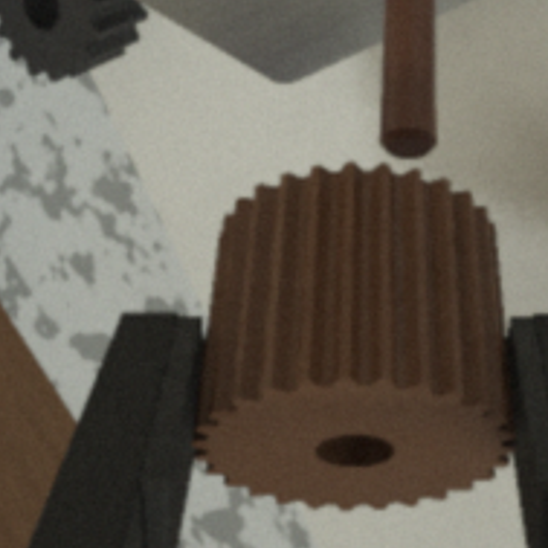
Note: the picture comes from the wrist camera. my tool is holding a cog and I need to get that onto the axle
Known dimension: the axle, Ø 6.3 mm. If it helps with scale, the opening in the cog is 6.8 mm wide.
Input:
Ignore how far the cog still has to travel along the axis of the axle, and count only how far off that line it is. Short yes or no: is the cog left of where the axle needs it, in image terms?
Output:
Yes
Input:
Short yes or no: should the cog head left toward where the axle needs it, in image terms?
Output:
No
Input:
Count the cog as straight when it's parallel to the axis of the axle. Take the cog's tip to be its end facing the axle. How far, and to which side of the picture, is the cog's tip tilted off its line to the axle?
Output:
1.9° to the left
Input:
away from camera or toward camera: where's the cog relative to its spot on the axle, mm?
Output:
toward camera, 2 mm
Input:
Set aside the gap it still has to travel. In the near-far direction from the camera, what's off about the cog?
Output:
It's too near the camera.
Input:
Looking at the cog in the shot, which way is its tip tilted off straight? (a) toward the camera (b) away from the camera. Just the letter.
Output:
b
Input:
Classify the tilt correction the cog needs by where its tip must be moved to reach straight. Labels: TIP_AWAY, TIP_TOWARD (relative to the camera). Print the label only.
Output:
TIP_TOWARD
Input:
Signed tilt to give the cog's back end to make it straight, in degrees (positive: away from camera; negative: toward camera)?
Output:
+5.8°
